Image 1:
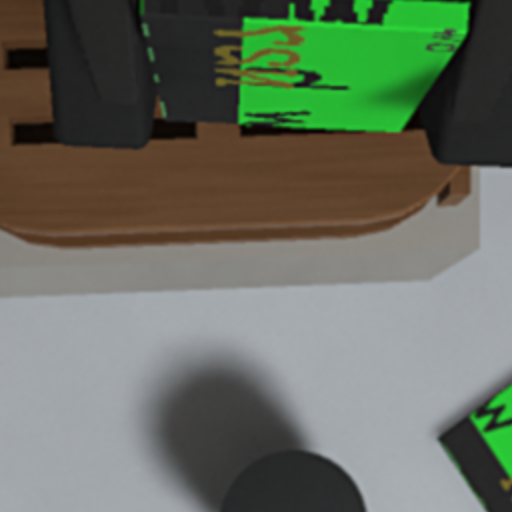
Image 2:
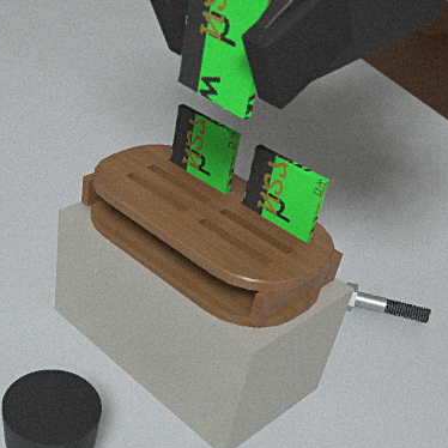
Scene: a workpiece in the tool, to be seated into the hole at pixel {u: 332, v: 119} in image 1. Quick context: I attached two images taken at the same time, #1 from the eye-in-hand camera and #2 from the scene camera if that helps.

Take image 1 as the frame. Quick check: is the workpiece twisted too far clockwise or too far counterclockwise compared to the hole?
clockwise

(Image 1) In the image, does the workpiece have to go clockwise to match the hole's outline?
No.

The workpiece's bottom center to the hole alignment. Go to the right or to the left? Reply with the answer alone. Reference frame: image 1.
right

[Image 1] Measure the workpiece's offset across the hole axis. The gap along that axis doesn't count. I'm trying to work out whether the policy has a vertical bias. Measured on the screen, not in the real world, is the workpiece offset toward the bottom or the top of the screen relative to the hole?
Bottom

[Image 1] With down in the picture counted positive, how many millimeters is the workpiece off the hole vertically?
9.3 mm
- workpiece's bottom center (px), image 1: (282, 115)
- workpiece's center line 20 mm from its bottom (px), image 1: (294, 57)
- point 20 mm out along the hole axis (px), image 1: (348, 75)
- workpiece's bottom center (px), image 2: (212, 99)
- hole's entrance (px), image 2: (233, 240)
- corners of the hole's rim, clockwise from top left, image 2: (196, 221), (205, 218), (273, 261), (265, 265)
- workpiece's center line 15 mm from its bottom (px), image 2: (222, 38)
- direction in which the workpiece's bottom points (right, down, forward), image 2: [-0.06, 0.77, 0.63]
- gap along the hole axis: 40.6 mm
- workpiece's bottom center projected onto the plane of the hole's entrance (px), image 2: (188, 235)
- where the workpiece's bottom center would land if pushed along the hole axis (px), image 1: (267, 192)
